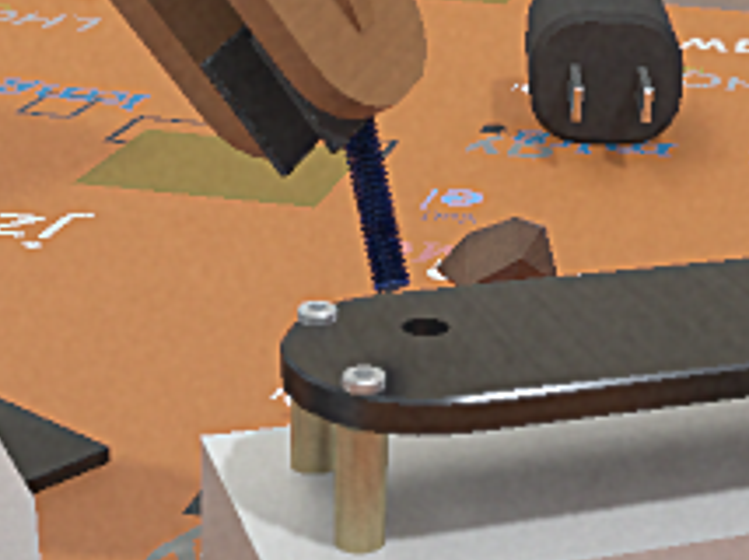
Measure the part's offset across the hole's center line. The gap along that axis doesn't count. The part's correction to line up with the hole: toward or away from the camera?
Away

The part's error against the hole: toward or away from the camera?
Toward

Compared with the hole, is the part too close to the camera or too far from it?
Too close

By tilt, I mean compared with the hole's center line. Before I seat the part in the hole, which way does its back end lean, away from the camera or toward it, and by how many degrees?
Away from the camera, by 32 degrees.

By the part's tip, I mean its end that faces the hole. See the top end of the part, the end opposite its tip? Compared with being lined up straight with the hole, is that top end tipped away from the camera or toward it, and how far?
Away from the camera, 32 degrees.

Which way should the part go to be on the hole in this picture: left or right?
right

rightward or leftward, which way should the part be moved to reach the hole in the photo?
rightward

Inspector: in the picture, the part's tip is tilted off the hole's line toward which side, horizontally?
Right

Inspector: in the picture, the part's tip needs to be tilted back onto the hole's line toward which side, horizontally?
Left

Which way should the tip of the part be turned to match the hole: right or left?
Left
